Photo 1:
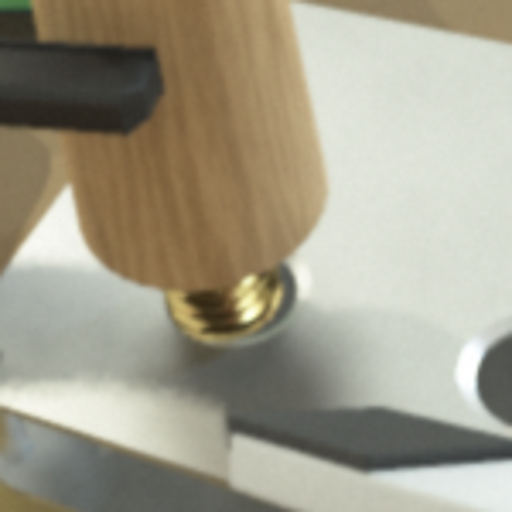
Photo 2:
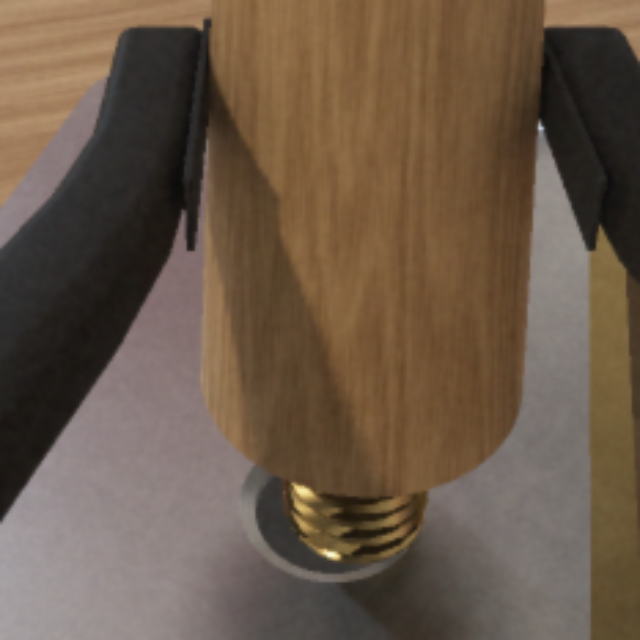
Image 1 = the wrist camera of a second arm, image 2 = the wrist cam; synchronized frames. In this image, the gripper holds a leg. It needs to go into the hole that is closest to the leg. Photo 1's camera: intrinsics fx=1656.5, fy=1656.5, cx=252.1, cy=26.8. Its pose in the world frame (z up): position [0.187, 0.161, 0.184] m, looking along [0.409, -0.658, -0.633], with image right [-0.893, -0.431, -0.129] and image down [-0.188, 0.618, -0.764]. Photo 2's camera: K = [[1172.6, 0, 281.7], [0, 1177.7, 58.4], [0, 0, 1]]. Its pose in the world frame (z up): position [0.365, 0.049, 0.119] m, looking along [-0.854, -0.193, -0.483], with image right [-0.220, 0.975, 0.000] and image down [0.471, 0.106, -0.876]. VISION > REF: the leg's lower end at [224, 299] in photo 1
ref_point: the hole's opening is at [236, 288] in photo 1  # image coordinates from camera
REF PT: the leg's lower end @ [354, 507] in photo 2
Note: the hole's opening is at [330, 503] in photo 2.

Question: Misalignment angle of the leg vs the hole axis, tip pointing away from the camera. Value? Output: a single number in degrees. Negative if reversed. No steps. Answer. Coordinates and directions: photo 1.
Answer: 0

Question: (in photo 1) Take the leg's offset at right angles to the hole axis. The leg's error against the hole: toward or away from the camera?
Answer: Toward

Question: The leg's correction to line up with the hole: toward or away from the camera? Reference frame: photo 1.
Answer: Away

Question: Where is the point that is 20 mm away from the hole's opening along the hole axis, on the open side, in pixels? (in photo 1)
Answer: [215, 185]

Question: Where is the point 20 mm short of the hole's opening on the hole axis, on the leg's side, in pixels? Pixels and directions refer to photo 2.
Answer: [333, 368]

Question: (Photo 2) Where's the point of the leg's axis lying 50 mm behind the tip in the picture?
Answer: [371, 120]

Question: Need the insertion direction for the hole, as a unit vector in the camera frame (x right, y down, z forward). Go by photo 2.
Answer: [0.00, 0.88, 0.48]

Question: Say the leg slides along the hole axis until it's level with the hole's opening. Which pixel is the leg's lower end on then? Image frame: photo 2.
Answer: [354, 510]

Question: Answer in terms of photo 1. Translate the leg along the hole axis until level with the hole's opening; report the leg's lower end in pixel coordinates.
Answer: [225, 302]
